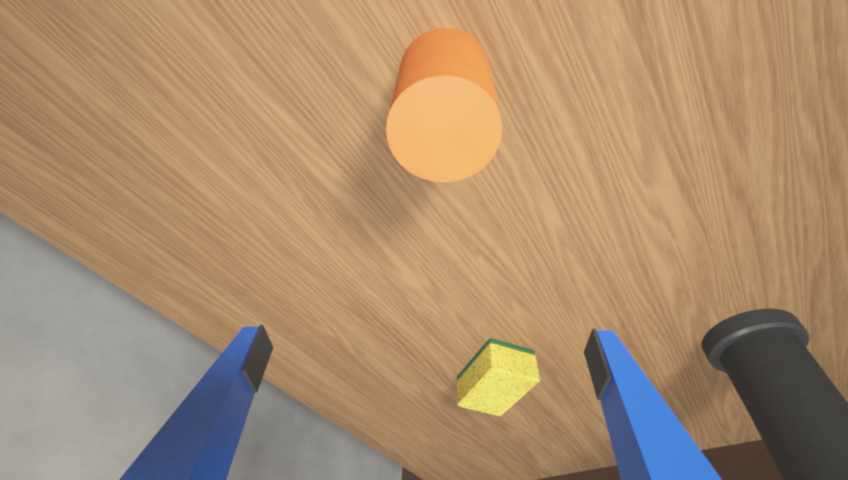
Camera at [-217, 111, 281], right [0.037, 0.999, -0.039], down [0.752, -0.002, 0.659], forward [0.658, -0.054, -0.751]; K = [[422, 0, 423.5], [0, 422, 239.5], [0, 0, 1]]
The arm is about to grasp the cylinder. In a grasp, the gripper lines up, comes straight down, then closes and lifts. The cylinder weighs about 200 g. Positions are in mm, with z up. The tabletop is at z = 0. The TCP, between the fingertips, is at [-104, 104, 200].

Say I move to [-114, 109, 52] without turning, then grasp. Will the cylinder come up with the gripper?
Yes

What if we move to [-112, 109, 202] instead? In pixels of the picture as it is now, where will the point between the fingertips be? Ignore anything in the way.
[440, 326]

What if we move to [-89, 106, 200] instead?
[433, 365]

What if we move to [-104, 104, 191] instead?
[426, 315]

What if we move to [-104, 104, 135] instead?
[430, 213]
